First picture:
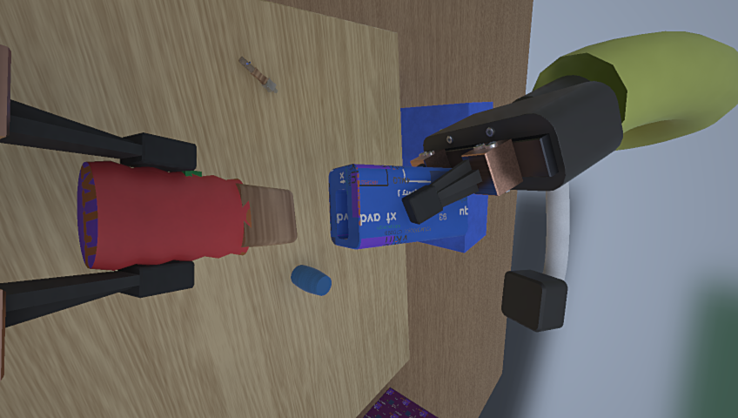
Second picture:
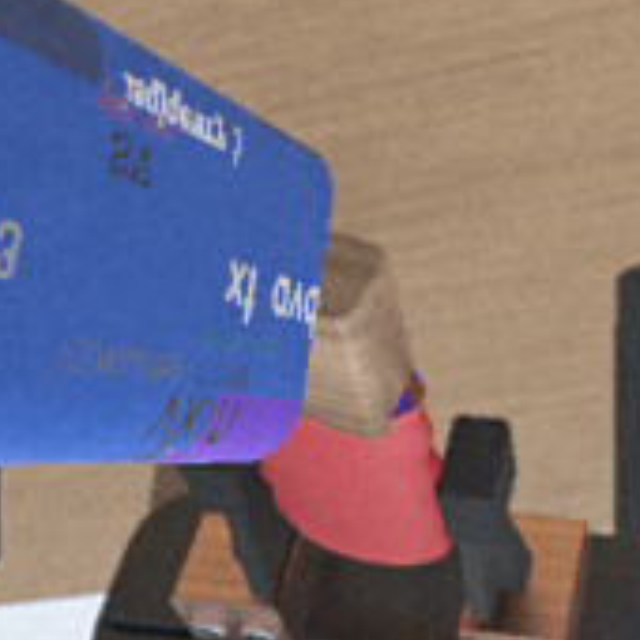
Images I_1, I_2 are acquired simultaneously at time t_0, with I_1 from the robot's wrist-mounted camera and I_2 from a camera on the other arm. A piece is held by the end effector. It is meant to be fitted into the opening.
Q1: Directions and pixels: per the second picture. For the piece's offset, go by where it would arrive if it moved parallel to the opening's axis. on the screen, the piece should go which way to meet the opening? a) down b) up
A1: a
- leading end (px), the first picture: x=285, y=217
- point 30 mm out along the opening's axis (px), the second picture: x=286, y=310
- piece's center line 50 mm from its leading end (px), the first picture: x=163, y=215
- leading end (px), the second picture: x=277, y=260
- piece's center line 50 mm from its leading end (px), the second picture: x=350, y=468
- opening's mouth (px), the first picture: x=341, y=214
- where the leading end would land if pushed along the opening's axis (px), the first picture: x=336, y=214
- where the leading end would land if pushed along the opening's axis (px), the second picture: x=172, y=222
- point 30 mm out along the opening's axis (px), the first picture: x=277, y=217
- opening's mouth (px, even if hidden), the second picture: x=162, y=276

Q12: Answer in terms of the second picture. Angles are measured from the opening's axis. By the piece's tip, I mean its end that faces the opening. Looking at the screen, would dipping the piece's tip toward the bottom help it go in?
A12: Yes

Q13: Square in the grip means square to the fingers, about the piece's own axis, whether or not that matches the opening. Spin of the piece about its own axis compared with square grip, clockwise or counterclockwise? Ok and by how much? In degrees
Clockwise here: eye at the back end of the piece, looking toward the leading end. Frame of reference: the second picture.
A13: counterclockwise, 9°

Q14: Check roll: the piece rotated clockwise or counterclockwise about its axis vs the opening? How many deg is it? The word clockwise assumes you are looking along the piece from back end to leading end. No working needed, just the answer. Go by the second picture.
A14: counterclockwise, 9°

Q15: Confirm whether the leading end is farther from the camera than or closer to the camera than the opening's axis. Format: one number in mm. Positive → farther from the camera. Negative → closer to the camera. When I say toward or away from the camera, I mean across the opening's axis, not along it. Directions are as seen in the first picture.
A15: 5

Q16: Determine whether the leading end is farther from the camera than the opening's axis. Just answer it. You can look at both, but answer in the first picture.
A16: yes
